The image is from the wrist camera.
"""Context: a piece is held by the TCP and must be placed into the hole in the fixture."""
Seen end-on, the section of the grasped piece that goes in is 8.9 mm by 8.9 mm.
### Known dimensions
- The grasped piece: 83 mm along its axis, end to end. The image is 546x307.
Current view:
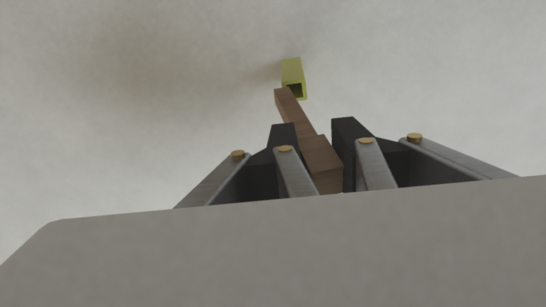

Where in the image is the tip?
[281, 94]

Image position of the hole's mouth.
[294, 91]

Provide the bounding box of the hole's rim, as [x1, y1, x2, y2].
[285, 82, 303, 99]

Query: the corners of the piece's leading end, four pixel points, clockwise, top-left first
[273, 89], [288, 86], [289, 100], [274, 103]

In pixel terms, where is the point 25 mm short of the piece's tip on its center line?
[291, 114]

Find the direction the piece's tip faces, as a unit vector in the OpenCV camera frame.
[-0.18, -0.54, 0.82]

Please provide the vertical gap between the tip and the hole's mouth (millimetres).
2

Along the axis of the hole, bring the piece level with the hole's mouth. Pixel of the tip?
[281, 93]

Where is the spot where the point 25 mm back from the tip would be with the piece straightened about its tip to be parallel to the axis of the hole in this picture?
[282, 115]

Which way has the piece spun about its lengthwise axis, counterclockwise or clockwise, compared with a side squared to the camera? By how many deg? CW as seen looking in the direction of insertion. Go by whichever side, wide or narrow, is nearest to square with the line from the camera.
21° clockwise

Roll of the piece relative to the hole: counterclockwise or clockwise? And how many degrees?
3° clockwise

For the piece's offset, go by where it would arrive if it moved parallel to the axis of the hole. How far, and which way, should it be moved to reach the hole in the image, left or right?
8 mm right

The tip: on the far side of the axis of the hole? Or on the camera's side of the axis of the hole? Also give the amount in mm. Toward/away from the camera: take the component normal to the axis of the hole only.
1 mm to the far side

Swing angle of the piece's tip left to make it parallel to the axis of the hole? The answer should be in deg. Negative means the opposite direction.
-11

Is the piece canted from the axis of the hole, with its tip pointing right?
no

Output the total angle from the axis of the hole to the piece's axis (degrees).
11
